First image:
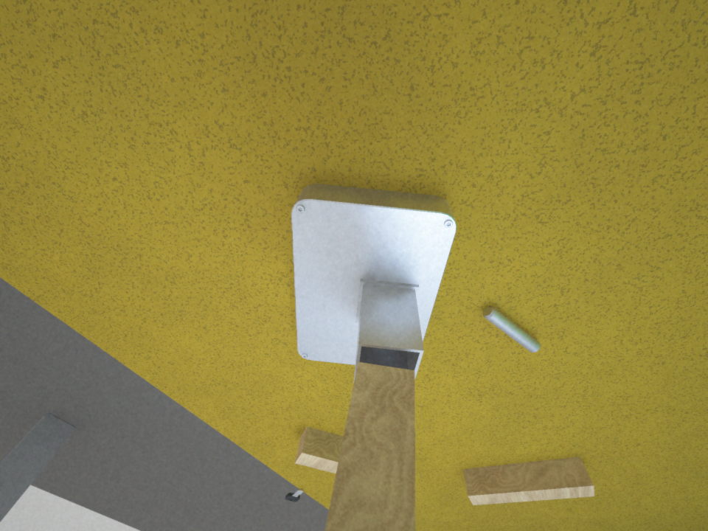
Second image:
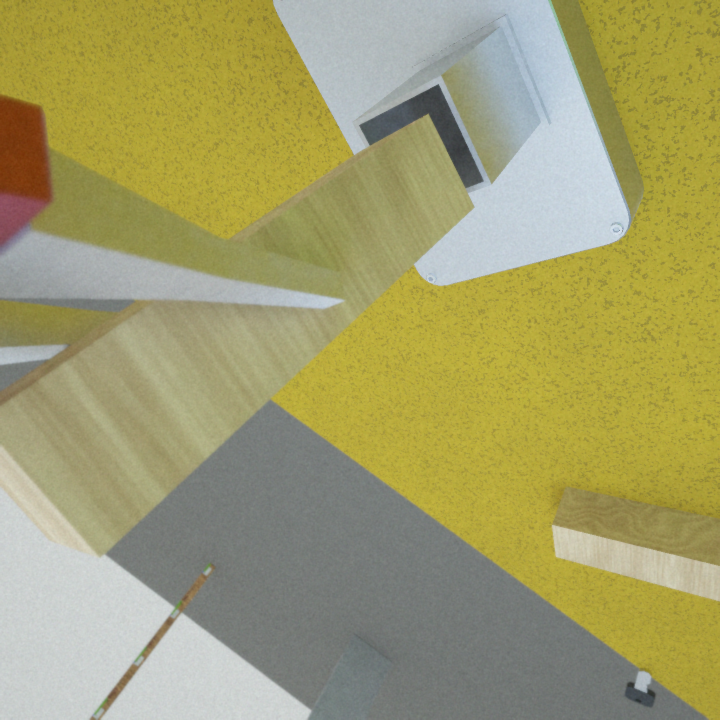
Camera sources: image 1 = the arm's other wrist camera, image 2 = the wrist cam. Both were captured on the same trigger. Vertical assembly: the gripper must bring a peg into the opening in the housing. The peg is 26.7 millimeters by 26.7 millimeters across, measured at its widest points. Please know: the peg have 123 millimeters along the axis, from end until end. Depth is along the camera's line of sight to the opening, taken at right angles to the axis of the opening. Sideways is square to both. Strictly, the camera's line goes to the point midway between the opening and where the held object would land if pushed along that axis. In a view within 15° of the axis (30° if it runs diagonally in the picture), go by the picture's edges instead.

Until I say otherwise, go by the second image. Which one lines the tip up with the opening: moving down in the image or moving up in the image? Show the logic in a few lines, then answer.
Tip at (415, 178), opening at (420, 152)
Gap along the axis ≈ 6.6 mm
Pushed straight in, it lands at (424, 168)
Its miss has a component of 14.7 px down in the image
Scale that way ≈ 3.62 px/mm
Offset = 14.7 / 3.62 = 4.1 mm
=> up

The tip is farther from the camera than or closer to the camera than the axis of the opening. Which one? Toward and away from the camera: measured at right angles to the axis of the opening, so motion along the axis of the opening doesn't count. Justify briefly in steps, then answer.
The second image: tip at (415, 178), opening at (420, 152)
The first image: tip at (383, 384), opening at (386, 367)
Let g be the gap along the axis, d the offset away from the second image's camera, and s the offset downward in the second image
s ≈ 4.0 mm
In the second image it looks 5.5 mm out along the axis: 0.55 g + 0.83 d - 0.02 s = 5.5
In the first image it looks 7.9 mm out along the axis: 0.8 g + 0.11 d + 0.59 s = 7.9
Solving: g = 6.6 mm, d = 2.3 mm
=> farther

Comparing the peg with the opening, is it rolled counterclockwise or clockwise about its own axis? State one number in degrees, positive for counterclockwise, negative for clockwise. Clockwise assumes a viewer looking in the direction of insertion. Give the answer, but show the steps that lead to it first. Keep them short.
Across its tip, its midline runs from (391, 133) to (437, 221)
Matched to the opening, that would run from (393, 132) to (435, 221)
So it's rolled about 3° counterclockwise
=> 3

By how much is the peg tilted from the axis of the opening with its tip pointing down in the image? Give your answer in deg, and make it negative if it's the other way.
5

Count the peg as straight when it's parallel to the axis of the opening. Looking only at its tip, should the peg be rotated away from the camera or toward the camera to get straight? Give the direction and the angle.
Away from the camera, 4°

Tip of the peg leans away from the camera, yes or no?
No
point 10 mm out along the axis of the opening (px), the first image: (386, 385)
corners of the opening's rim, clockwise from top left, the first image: (361, 346), (419, 352), (409, 387), (356, 381)
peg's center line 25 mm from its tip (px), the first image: (379, 434)
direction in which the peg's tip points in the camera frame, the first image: [0.16, -0.51, 0.84]
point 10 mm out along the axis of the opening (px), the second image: (404, 167)
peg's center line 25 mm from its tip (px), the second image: (363, 219)
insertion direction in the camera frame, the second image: [0.48, -0.61, 0.63]
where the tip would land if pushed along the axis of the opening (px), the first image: (383, 373)

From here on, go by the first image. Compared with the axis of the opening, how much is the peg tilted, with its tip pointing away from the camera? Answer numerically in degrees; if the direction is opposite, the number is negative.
4

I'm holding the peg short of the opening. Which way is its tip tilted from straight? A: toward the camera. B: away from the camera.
B

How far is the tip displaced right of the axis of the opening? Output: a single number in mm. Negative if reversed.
-1.5

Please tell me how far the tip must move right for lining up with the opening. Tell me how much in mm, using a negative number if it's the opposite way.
1.5
